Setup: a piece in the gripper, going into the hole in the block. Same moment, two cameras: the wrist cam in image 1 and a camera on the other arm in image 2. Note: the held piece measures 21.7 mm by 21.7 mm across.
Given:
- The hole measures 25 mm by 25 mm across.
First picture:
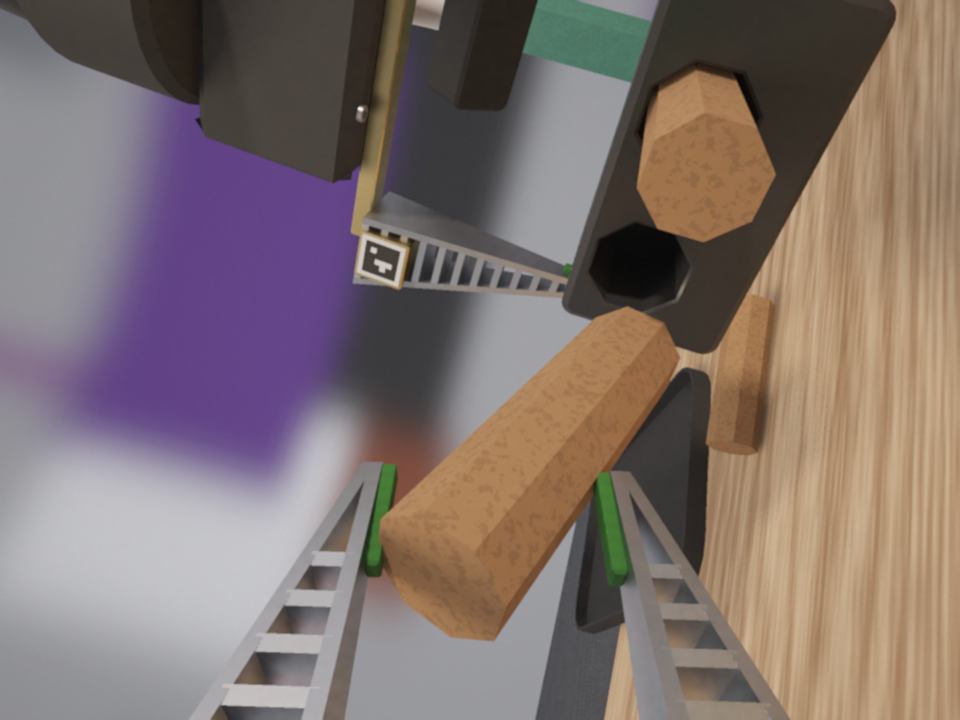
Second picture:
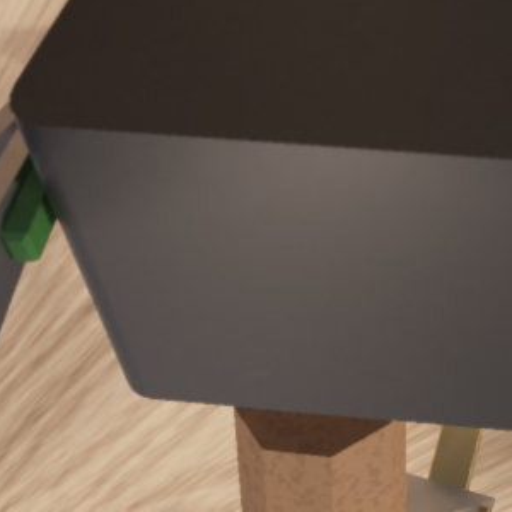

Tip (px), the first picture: (630, 352)
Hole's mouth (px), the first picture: (638, 270)
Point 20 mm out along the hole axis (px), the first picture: (634, 306)
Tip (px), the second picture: (321, 389)
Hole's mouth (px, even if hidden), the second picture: (342, 277)
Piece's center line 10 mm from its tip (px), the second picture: (323, 445)
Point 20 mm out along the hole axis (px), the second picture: (357, 366)
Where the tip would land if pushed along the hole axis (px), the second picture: (293, 259)
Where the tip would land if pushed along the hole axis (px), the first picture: (636, 292)
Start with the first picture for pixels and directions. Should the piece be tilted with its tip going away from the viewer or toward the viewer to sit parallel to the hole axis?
Toward
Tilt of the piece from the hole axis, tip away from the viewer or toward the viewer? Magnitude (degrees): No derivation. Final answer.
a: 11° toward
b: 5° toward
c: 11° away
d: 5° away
d
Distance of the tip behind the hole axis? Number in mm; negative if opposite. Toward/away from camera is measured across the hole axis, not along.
+6.6
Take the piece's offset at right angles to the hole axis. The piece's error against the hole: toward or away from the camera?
Away
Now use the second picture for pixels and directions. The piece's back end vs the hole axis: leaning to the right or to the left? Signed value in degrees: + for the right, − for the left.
-7
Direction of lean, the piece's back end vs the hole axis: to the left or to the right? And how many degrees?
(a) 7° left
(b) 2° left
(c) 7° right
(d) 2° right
a
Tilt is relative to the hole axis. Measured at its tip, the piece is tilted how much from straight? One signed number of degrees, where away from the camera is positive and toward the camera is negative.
+17°
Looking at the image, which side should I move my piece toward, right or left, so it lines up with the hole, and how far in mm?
Right, 5.1 mm
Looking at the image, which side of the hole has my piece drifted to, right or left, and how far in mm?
Left, 5.1 mm
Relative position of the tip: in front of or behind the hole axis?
Behind
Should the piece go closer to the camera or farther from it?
Closer
